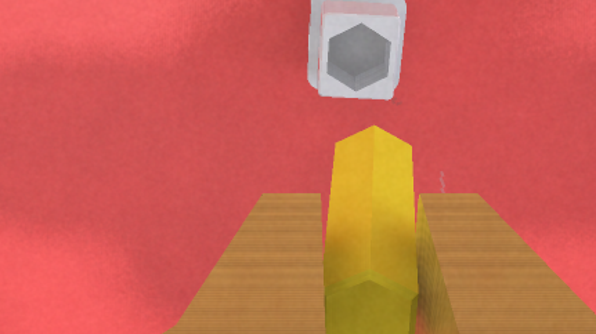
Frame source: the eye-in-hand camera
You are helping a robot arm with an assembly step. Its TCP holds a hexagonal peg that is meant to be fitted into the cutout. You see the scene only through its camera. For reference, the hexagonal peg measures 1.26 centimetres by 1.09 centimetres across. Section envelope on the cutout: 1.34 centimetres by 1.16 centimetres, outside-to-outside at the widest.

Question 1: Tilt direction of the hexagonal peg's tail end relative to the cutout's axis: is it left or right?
Left
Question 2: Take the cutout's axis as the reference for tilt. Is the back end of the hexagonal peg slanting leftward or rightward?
It slants leftward.
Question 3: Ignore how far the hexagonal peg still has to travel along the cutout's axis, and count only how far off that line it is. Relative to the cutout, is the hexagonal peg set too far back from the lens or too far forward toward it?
Too far back from the lens, 2.7 mm.
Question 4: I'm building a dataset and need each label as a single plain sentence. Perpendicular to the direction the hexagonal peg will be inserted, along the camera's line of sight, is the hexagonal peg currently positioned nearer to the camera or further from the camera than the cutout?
It is positioned further from the camera.
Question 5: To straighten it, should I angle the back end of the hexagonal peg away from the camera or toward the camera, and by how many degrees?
Toward the camera, 5 degrees
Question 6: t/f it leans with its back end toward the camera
false
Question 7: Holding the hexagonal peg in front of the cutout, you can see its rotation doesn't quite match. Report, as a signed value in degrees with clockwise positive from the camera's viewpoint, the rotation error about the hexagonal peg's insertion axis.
-3 degrees
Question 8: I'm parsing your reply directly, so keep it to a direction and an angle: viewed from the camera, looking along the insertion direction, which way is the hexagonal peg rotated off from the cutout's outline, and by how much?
counterclockwise 3°
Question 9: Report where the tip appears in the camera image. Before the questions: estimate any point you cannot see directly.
(372, 160)
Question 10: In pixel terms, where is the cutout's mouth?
(358, 57)
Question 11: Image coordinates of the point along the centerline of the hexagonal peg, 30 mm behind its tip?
(368, 289)
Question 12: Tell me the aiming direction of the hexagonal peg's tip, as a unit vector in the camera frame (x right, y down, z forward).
[0.08, -0.54, 0.84]
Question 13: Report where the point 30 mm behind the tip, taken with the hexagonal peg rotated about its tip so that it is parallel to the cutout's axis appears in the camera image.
(389, 266)
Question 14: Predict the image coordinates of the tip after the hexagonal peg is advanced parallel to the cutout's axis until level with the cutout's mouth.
(358, 71)
